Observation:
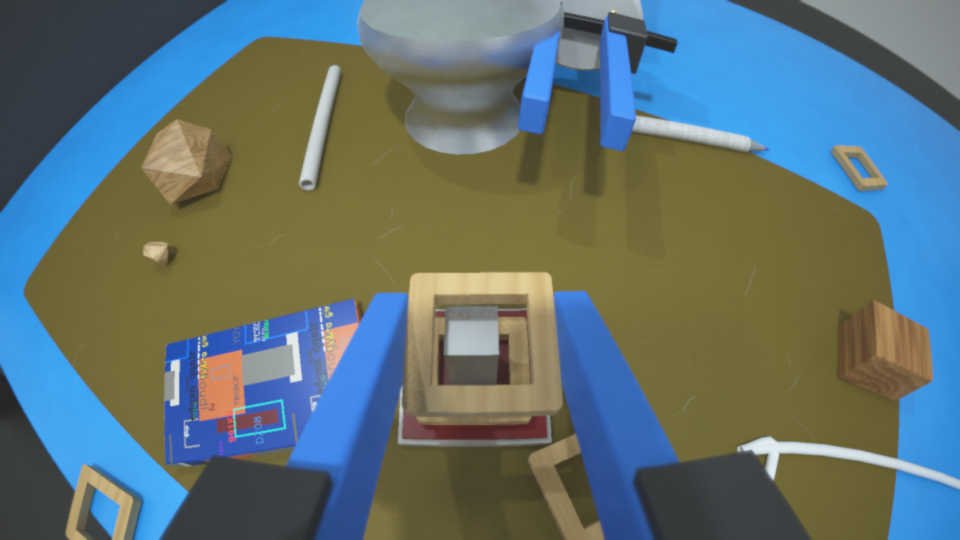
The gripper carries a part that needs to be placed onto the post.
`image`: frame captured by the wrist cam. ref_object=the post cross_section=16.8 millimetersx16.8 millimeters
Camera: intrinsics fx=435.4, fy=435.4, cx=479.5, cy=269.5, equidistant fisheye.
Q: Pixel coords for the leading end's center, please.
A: [481, 346]
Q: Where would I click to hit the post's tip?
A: [471, 329]
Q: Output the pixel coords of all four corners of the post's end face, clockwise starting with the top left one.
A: [445, 306], [497, 305], [498, 354], [443, 355]
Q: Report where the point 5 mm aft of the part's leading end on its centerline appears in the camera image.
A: [481, 339]
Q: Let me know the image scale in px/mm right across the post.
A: 3.2
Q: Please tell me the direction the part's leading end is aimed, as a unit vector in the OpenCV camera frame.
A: [0.00, 0.53, 0.85]
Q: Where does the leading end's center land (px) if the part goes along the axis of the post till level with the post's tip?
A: [481, 351]
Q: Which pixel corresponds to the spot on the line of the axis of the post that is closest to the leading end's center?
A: [470, 323]
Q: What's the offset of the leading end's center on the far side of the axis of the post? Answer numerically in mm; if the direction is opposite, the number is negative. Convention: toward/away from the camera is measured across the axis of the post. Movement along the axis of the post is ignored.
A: -7.5
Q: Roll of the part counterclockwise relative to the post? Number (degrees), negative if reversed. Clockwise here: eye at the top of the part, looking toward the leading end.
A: 0
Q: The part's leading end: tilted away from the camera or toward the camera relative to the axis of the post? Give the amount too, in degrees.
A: 0 deg
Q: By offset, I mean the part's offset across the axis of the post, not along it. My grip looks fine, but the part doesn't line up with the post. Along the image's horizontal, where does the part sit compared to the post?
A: To the right of it.
